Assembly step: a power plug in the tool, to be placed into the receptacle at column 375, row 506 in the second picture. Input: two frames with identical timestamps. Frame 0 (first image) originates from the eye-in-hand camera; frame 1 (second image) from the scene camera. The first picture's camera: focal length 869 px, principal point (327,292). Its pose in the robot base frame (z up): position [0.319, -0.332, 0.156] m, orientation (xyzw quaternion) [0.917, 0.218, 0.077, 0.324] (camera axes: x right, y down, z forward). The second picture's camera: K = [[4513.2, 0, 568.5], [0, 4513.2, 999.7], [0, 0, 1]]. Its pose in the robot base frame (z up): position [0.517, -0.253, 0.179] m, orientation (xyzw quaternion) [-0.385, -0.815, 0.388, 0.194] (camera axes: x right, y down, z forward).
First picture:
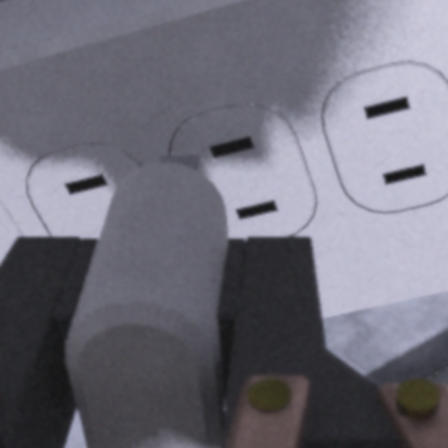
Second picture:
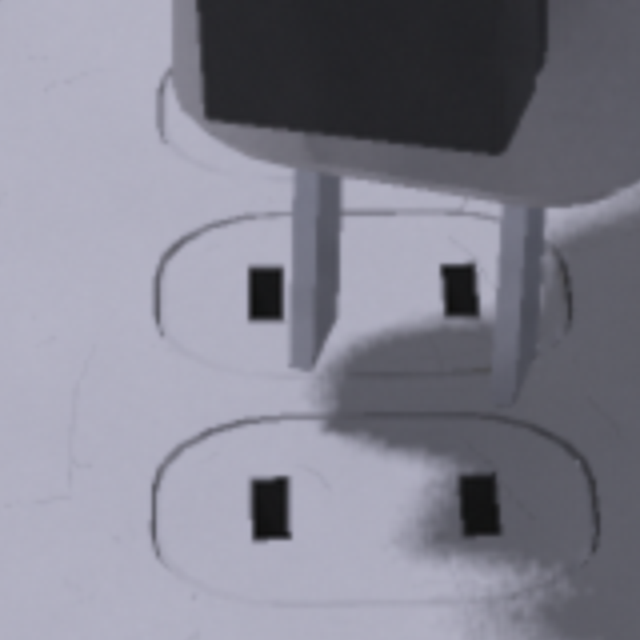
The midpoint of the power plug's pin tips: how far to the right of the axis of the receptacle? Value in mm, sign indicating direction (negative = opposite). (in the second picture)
2.4

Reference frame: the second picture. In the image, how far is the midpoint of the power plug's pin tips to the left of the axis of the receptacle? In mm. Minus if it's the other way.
-2.4

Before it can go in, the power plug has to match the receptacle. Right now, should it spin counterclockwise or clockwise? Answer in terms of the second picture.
counterclockwise

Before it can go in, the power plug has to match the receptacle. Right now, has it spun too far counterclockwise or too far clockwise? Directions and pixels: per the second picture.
clockwise

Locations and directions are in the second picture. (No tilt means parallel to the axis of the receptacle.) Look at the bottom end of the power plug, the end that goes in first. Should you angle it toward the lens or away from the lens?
toward

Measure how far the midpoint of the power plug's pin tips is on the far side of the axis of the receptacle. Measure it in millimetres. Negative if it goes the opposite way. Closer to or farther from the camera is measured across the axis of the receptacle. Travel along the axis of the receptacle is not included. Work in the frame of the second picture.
9.1

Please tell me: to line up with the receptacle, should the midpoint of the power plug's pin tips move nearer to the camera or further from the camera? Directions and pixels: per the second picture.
Nearer

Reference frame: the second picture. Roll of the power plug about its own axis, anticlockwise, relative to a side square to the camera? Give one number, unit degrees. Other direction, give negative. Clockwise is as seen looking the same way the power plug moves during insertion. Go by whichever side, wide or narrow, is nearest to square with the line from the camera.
-12
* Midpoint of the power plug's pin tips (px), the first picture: (184,193)
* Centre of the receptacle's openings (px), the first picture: (244,179)
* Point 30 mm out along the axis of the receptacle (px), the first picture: (228,291)
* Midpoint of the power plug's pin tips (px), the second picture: (413,364)
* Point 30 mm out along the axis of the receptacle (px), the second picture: (370,57)
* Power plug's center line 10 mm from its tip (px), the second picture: (419,225)
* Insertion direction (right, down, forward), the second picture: [-0.02, 0.78, 0.62]
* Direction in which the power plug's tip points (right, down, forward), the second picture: [-0.06, 0.74, 0.67]
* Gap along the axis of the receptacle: 4.6 mm
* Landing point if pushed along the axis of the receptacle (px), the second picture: (413,427)
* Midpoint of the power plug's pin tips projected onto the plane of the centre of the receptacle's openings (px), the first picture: (188,179)

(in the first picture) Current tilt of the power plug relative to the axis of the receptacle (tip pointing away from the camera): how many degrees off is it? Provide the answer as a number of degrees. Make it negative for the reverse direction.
4
